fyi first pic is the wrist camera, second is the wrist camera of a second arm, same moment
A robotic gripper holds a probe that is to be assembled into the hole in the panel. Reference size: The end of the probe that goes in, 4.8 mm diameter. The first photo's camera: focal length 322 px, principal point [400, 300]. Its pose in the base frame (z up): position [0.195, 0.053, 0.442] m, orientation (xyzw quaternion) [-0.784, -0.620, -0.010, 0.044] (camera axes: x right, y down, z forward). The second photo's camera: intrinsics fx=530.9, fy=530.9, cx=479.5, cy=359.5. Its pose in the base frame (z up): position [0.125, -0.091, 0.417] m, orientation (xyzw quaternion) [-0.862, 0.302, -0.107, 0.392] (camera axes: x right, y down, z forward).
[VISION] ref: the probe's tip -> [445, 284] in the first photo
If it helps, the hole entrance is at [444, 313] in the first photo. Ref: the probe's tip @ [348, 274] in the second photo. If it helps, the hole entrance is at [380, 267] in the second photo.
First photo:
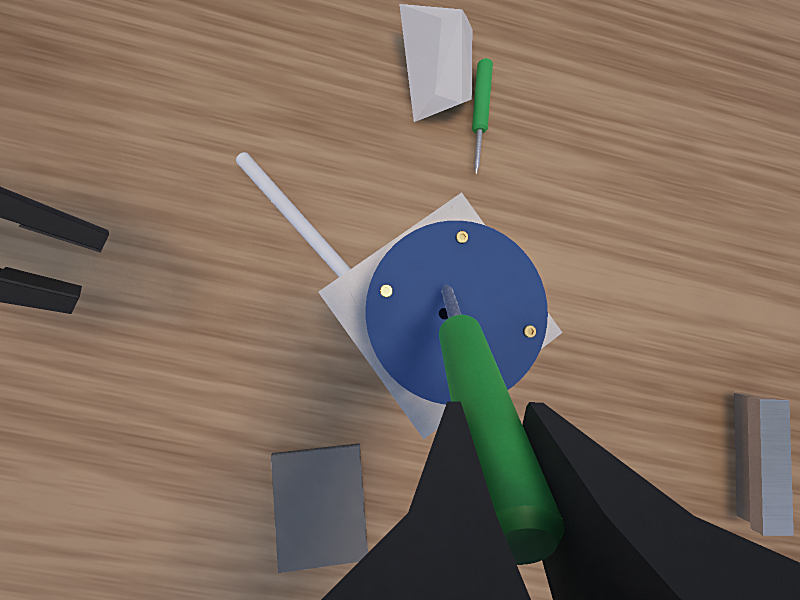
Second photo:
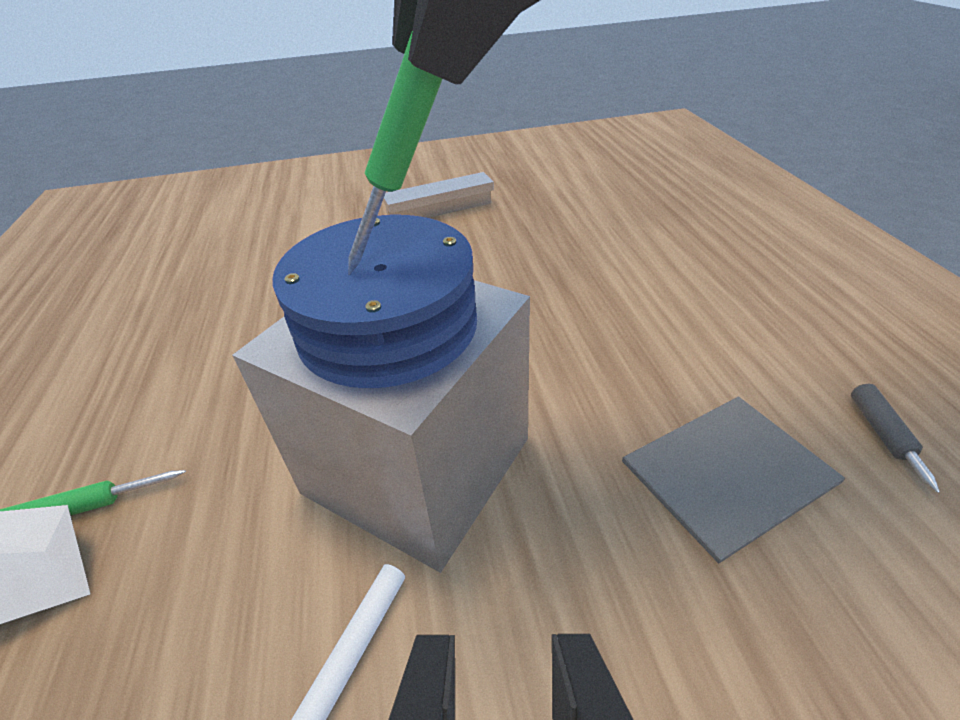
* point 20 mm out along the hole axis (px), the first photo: [455, 312]
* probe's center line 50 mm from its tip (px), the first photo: [465, 350]
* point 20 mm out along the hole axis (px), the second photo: [370, 221]
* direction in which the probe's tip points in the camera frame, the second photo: [-0.42, 0.75, 0.50]
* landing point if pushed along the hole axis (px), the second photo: [349, 275]
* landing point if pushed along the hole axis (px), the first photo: [445, 284]
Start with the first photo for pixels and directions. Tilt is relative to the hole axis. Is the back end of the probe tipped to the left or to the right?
left
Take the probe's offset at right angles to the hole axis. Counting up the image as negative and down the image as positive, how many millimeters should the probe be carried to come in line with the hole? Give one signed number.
+12.6 mm
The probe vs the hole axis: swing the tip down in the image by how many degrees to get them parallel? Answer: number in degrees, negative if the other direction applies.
29
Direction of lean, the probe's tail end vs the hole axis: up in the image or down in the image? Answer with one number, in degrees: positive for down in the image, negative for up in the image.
29
